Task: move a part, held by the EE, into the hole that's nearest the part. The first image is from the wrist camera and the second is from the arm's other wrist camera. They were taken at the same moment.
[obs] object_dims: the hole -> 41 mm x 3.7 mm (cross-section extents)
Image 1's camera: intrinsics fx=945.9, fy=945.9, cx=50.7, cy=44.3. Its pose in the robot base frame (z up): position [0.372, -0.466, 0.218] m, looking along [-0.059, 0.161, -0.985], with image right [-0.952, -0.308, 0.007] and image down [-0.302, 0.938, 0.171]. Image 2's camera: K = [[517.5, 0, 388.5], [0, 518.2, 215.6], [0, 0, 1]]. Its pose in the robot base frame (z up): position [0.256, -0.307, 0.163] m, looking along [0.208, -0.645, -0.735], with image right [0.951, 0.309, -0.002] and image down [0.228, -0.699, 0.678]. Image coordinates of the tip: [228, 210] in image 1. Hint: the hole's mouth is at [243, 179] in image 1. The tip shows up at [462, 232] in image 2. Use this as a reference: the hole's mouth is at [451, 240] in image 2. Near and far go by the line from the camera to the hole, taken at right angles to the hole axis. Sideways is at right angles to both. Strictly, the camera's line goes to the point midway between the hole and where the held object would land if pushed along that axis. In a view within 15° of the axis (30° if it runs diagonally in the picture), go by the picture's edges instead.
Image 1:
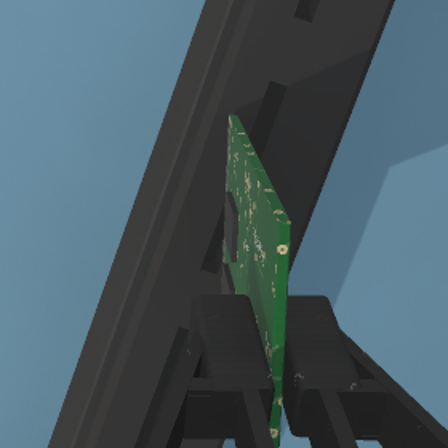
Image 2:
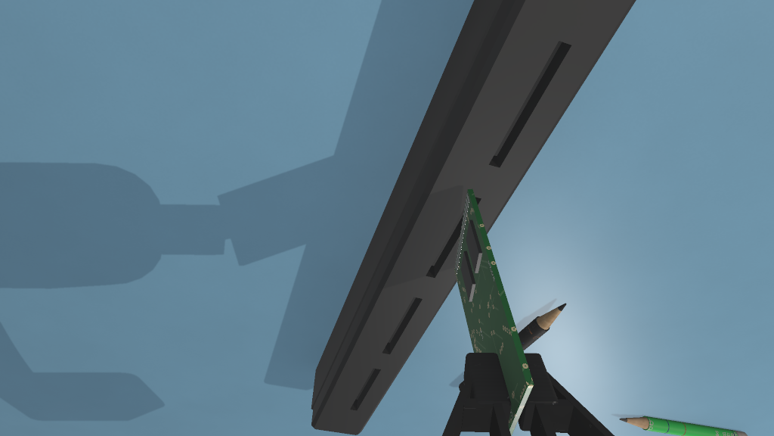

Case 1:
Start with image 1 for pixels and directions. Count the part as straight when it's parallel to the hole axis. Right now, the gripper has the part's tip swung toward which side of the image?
Right
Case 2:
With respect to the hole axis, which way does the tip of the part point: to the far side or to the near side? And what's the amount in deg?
4.4° to the far side
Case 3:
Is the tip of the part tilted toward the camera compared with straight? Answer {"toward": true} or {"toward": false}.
{"toward": false}
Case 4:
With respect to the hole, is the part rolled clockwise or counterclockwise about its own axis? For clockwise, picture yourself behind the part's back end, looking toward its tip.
counterclockwise
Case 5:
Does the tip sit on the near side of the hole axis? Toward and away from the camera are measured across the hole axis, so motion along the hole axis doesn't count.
no
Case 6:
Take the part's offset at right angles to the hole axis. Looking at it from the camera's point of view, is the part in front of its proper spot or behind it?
behind
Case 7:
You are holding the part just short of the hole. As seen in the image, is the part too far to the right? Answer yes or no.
No
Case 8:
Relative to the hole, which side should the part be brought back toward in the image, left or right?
Right
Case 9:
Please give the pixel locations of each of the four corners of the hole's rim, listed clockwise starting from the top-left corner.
[269, 80], [287, 86], [217, 274], [200, 269]
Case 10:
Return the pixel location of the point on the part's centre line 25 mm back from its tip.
[242, 255]
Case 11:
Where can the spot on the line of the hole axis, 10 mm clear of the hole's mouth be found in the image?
[254, 195]
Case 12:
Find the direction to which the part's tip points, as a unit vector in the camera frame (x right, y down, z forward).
[0.09, -0.14, 0.99]
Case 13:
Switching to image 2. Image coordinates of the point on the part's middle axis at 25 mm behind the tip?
[478, 292]
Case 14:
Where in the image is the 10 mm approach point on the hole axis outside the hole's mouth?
[454, 261]
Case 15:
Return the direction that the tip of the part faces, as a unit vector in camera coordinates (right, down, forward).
[-0.09, -0.70, 0.71]
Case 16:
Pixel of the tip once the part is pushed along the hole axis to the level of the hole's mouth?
[462, 228]
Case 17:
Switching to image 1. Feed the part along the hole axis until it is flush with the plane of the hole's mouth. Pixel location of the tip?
[226, 207]
